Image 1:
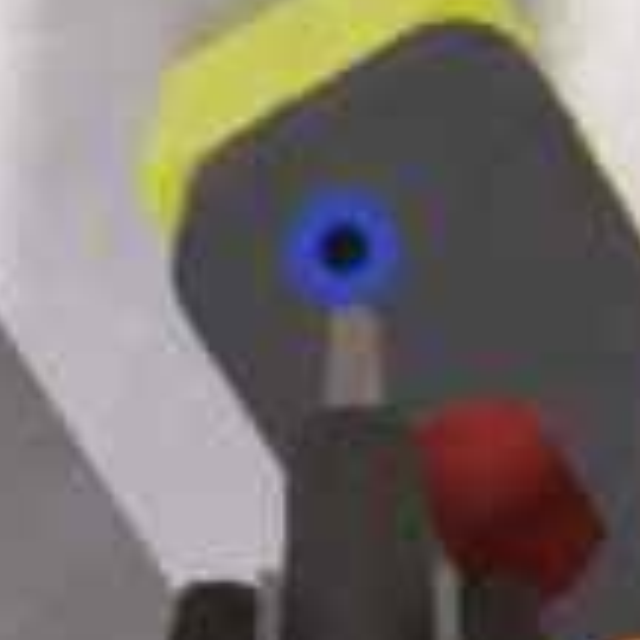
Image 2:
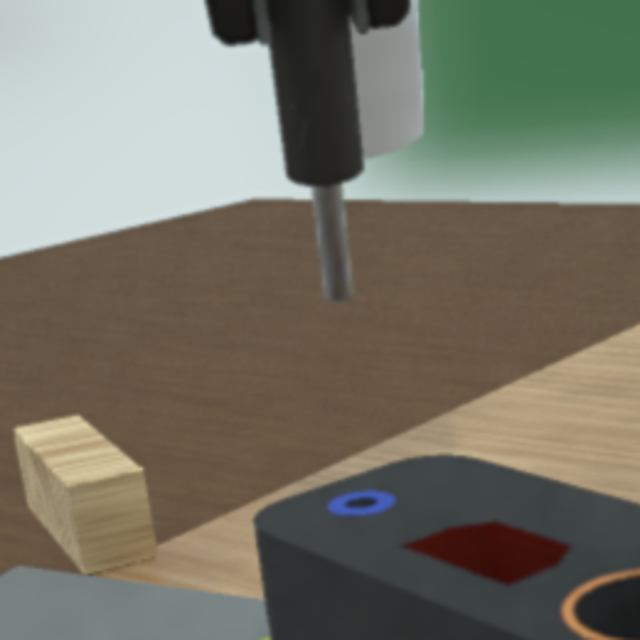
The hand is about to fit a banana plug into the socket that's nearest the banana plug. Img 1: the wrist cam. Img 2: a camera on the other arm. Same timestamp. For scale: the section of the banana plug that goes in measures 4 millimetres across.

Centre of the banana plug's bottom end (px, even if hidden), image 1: [355, 323]
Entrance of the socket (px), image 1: [343, 249]
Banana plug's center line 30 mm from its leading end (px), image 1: [357, 567]
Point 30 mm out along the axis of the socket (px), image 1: [351, 340]
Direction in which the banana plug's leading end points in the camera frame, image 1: [0.00, -0.46, 0.89]
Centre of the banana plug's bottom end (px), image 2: [339, 297]
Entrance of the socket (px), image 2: [361, 503]
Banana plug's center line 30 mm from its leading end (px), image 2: [314, 75]
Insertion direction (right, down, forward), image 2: [0.09, 0.93, 0.36]
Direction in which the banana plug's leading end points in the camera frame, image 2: [0.05, 0.77, 0.63]
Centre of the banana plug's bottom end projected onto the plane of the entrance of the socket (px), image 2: [362, 500]
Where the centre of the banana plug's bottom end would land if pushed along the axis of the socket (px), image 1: [347, 238]
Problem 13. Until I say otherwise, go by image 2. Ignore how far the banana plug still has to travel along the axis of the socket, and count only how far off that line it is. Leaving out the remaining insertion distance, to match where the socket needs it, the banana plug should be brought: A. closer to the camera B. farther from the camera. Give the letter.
A
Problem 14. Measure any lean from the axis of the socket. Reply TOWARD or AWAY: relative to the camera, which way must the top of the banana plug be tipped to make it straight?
AWAY
